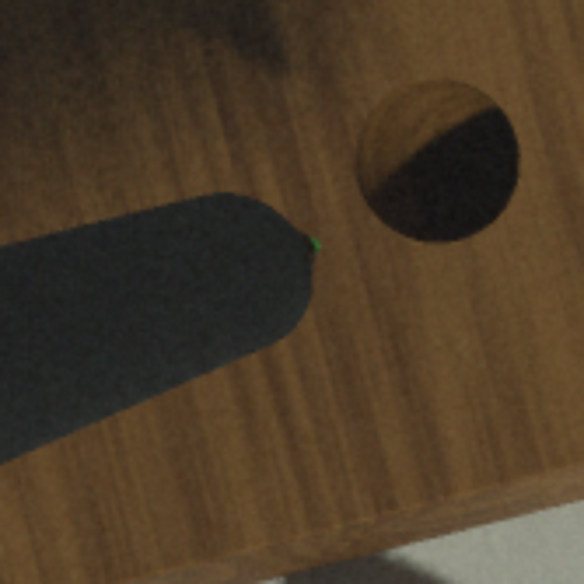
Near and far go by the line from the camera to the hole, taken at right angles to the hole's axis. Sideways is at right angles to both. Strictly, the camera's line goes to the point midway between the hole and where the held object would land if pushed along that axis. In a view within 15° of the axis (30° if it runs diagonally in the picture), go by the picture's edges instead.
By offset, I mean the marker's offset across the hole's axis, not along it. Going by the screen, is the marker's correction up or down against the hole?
The correction is up on the screen.

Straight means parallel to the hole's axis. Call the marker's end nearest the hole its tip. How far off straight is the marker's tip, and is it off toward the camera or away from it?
8°, away from the camera

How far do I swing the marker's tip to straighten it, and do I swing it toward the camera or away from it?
8°, toward the camera

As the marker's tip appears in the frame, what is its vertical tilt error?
Tip tilted up
